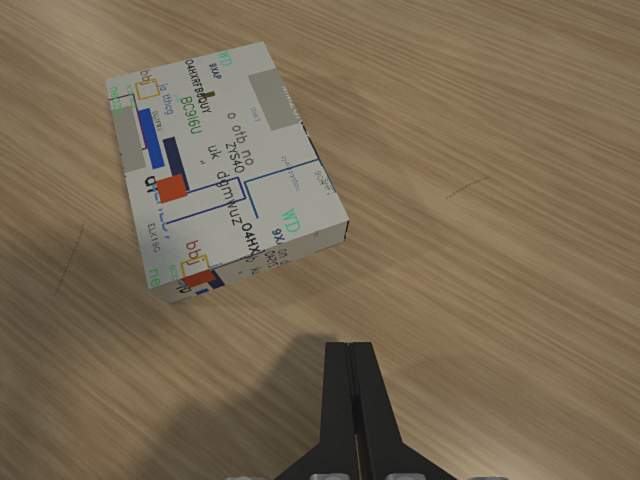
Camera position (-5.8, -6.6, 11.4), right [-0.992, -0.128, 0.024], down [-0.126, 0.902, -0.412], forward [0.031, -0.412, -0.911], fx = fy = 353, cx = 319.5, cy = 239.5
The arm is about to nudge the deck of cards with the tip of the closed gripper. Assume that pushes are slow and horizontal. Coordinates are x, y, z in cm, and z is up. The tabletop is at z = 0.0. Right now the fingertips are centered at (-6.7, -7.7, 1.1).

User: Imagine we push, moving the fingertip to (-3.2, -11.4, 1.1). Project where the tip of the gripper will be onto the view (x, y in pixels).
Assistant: (250, 227)

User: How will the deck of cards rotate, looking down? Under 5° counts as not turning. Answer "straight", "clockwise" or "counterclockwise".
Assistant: straight

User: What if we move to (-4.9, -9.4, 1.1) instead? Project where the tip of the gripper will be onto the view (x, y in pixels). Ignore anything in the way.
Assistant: (294, 292)

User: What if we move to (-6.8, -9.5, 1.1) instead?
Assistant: (355, 297)

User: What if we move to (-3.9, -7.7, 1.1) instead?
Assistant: (248, 348)
